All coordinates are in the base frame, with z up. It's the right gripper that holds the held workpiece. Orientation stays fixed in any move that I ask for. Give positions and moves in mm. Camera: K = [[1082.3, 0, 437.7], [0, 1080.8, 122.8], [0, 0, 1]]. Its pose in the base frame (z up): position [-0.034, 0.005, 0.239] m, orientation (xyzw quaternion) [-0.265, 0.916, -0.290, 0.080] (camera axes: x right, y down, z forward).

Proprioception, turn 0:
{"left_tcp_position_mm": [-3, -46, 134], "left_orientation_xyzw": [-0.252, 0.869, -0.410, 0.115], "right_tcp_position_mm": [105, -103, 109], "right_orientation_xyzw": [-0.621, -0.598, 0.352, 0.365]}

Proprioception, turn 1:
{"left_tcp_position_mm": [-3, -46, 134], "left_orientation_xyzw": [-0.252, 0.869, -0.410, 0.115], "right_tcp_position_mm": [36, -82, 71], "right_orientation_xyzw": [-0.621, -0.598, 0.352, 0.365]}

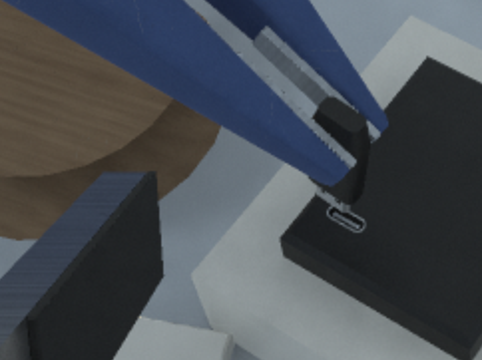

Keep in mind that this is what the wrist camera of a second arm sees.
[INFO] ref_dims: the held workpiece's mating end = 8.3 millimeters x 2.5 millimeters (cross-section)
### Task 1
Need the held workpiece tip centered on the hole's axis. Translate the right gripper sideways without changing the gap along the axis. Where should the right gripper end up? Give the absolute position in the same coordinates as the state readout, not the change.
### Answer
[35, -84, 71]
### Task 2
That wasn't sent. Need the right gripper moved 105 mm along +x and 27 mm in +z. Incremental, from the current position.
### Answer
[105, 0, 27]
